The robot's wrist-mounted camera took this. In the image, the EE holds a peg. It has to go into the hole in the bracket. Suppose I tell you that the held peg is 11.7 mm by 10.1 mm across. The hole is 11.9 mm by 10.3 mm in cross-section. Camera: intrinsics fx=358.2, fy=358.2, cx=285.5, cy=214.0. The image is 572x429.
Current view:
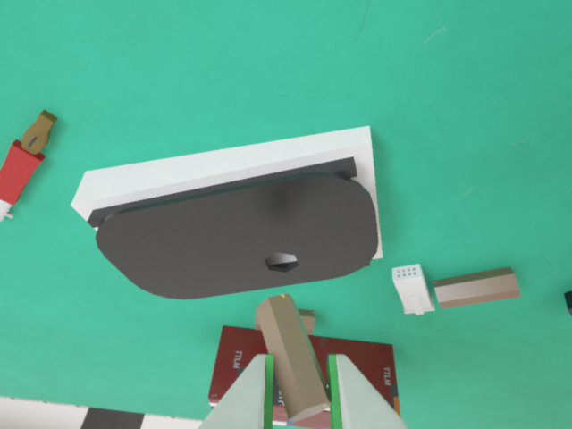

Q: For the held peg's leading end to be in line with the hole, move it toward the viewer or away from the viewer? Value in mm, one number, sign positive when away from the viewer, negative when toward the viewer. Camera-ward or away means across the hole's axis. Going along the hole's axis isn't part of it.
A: 7.1

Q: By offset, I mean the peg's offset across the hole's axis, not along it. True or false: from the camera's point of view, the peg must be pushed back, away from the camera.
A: True

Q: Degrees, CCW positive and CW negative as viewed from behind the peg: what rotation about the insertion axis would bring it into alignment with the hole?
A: -5°

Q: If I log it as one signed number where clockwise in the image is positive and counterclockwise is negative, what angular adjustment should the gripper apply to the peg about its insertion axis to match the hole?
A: 5°

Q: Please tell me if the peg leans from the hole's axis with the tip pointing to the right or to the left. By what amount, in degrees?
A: left, 18°

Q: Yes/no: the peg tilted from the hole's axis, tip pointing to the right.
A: no

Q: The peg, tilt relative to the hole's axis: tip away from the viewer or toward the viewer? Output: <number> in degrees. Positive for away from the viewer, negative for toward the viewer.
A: -3
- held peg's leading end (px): (275, 304)
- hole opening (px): (281, 262)
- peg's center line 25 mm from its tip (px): (306, 396)
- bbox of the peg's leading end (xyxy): [256, 293, 293, 314]
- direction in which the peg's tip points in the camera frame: [-0.32, -0.73, 0.60]
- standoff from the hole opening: 19.1 mm
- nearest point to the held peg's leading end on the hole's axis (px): (281, 316)
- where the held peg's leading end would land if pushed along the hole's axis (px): (275, 249)
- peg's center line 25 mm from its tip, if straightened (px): (274, 400)
